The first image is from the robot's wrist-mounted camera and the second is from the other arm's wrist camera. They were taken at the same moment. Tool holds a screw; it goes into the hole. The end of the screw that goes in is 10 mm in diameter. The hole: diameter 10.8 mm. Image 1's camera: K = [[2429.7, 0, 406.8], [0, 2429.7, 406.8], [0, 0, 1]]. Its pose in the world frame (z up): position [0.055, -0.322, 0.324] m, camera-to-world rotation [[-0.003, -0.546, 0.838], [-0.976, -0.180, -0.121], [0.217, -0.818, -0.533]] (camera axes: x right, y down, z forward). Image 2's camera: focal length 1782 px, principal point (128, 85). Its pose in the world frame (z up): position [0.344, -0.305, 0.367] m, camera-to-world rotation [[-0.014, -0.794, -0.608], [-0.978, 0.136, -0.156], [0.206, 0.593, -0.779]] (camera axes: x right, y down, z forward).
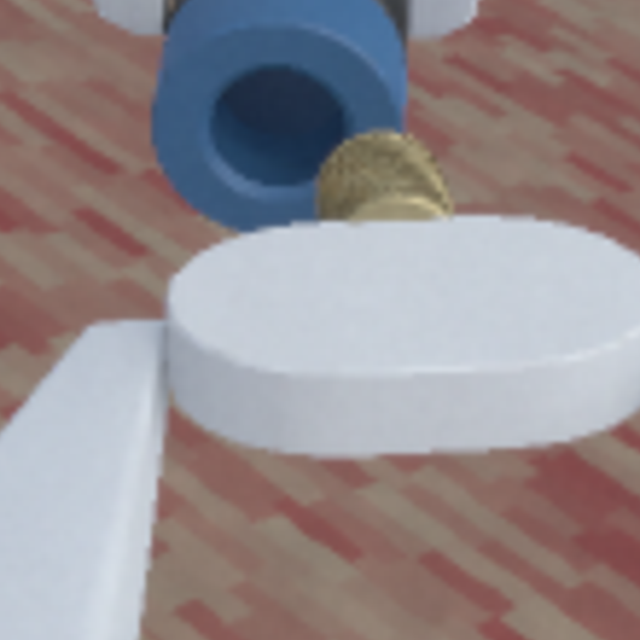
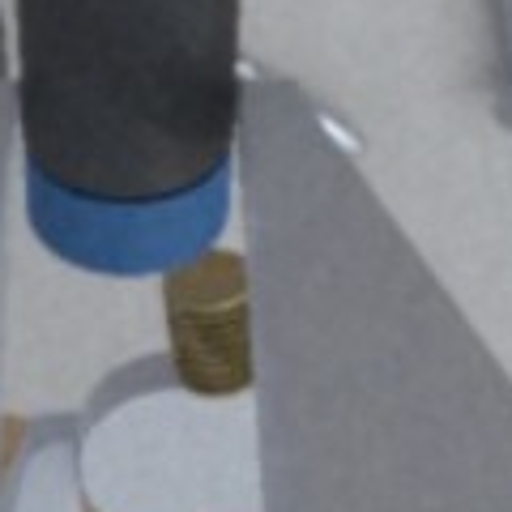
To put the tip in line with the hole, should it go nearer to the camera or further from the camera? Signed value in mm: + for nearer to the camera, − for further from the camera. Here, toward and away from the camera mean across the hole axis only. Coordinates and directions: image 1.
-1
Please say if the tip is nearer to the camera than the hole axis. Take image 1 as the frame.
yes
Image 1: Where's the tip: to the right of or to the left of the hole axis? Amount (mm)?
8 mm right
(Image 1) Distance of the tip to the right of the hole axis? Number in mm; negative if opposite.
8
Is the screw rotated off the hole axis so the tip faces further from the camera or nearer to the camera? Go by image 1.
further
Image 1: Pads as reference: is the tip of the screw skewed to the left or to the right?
left
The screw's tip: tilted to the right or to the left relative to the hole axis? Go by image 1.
left
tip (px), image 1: (379, 189)
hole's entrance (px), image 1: (277, 134)
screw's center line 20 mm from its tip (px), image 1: (408, 304)
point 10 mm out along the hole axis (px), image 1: (270, 201)
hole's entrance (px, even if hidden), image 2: (128, 204)
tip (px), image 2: (208, 276)
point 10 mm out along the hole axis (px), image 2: (128, 273)
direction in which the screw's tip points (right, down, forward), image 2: [-0.12, -0.83, -0.54]
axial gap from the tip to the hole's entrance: 9 mm
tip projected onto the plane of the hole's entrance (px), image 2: (211, 210)
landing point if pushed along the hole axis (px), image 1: (381, 126)
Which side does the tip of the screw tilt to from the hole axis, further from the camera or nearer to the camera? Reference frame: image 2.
further
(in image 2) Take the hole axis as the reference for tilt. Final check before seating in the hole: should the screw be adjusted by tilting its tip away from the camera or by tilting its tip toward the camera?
It should be adjusted by tilting its tip 8° toward the camera.
